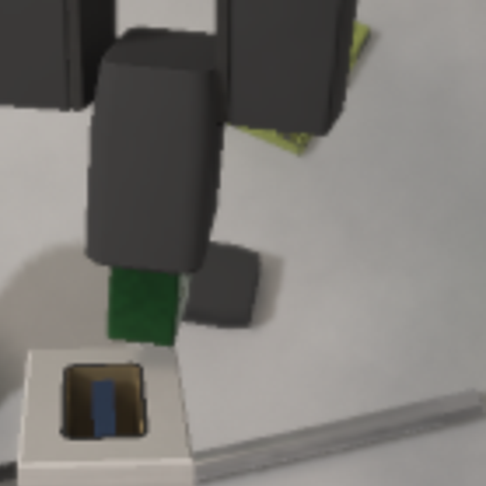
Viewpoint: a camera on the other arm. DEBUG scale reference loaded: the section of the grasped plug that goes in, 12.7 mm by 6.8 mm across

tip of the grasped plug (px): [148, 316]
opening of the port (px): [103, 399]
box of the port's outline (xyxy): [65, 365, 143, 437]
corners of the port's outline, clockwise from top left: [67, 367], [137, 365], [143, 435], [65, 437]
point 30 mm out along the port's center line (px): [95, 98]
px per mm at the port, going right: 10.3

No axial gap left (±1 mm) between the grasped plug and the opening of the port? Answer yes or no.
no
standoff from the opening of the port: 4.7 mm
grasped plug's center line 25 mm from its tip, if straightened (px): [146, 76]
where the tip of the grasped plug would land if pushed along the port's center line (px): [149, 356]

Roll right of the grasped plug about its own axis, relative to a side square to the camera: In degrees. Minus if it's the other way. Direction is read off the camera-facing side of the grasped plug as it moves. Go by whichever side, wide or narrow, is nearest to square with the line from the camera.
-6

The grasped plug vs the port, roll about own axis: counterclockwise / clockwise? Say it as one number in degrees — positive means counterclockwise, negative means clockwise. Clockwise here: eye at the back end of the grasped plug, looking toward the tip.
-11

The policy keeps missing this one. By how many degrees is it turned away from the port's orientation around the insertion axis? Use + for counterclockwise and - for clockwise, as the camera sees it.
-11°

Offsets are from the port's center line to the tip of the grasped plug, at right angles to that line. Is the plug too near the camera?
No

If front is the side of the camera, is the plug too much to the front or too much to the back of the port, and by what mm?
Too much to the back, 8.6 mm.

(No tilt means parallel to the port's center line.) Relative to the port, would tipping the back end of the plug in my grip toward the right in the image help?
No

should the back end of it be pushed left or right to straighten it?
left

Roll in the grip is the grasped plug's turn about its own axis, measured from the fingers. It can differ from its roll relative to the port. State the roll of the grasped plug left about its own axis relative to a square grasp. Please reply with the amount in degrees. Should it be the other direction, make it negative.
-11
